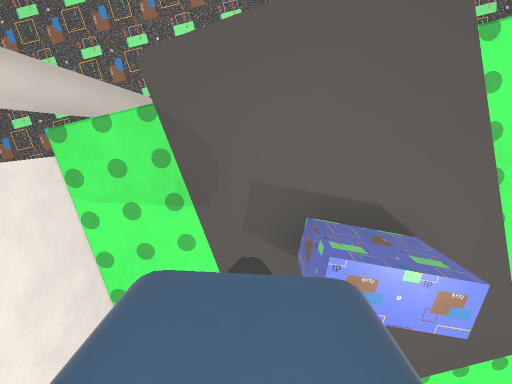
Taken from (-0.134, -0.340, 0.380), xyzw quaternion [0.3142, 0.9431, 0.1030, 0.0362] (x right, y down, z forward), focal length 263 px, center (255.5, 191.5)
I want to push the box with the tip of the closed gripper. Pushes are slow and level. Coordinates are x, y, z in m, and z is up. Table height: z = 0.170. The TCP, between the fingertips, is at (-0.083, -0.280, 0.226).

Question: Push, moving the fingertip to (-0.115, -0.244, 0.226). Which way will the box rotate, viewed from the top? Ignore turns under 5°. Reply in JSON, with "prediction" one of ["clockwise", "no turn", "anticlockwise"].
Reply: {"prediction": "no turn"}

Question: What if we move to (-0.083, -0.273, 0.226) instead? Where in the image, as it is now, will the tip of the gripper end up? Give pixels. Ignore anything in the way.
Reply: (256, 268)

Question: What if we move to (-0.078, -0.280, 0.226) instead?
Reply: (244, 264)
